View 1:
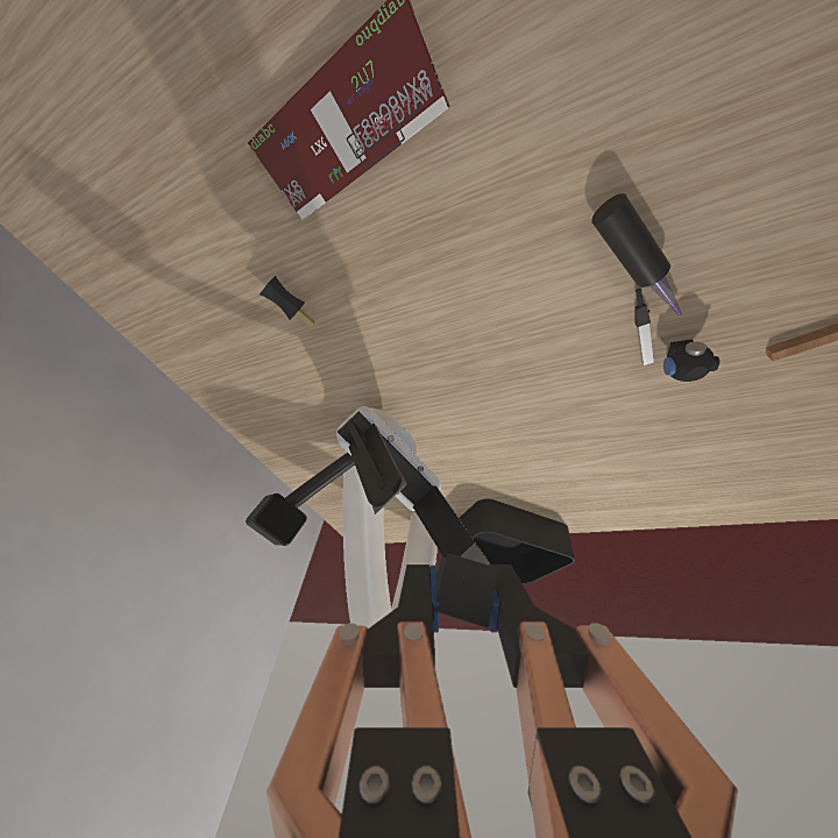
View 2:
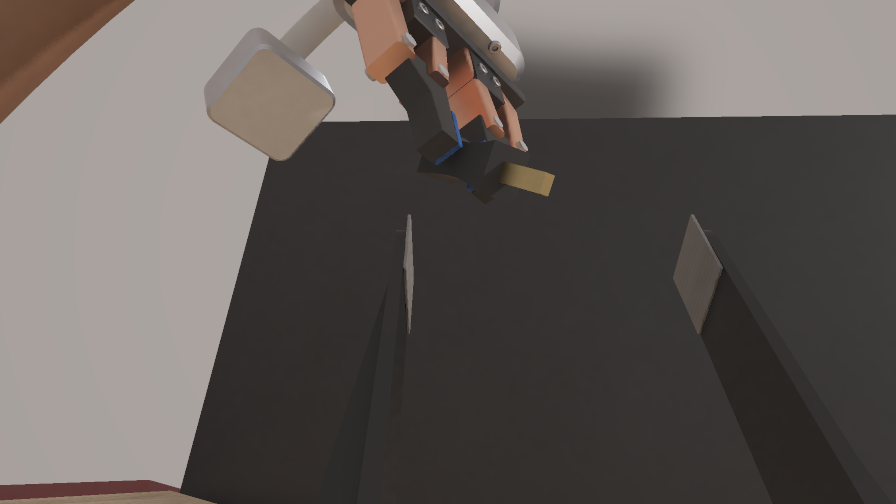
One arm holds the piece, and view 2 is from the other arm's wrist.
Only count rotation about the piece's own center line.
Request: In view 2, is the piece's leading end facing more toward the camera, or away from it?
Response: toward
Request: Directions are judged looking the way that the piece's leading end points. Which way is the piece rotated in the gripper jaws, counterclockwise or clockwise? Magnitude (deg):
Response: clockwise, 16 degrees
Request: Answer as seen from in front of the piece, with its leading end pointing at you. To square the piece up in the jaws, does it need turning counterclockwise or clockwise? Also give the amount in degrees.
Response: clockwise, 16 degrees
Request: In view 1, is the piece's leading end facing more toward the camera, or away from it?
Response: away
